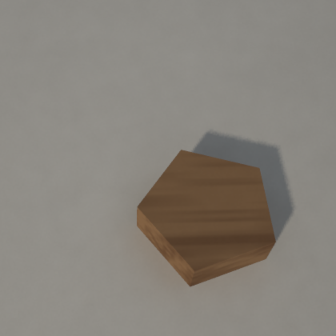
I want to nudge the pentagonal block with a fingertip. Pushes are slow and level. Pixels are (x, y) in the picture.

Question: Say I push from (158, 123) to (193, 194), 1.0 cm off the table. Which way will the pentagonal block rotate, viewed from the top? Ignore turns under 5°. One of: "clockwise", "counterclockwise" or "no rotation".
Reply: no rotation
